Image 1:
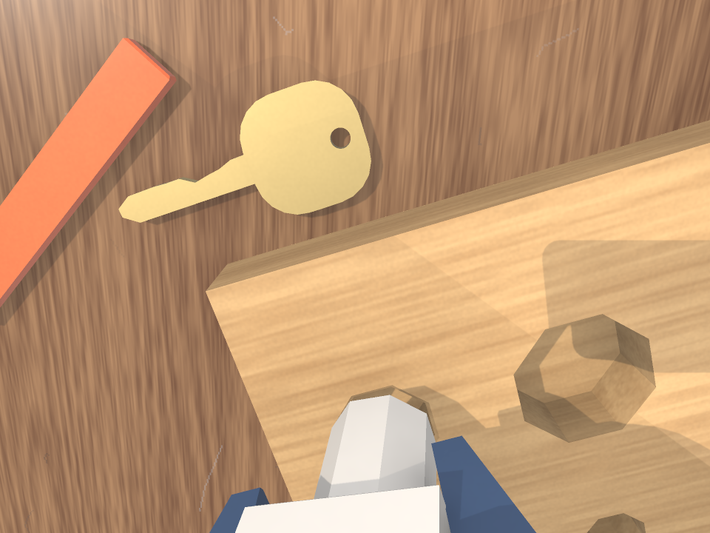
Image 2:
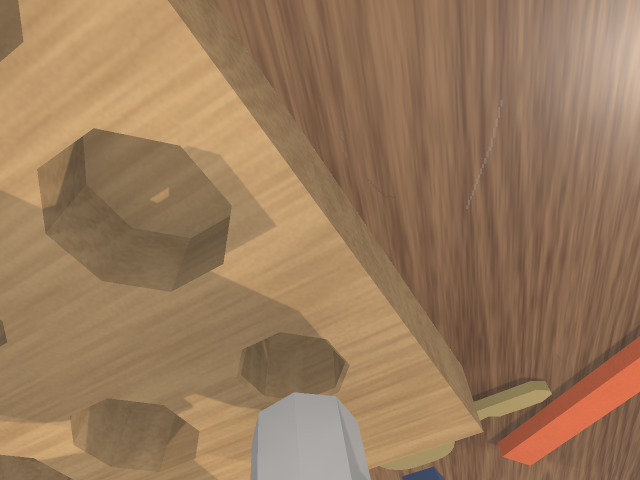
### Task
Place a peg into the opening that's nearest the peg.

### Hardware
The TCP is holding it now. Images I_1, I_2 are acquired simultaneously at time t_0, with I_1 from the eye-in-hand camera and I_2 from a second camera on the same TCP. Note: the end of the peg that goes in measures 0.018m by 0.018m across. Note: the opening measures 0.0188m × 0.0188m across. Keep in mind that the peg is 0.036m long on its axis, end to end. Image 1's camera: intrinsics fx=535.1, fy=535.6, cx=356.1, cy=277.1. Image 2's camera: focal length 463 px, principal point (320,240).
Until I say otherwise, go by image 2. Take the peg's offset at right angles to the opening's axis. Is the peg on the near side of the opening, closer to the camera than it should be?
No
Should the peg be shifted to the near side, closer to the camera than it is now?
Yes
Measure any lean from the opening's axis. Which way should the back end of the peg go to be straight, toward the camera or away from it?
Away from the camera, by 11°.
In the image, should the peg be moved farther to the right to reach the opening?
No
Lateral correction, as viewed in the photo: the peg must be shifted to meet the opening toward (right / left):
Left
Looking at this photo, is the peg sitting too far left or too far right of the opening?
It's sitting too far right.
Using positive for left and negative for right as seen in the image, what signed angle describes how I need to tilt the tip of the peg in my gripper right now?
-5°
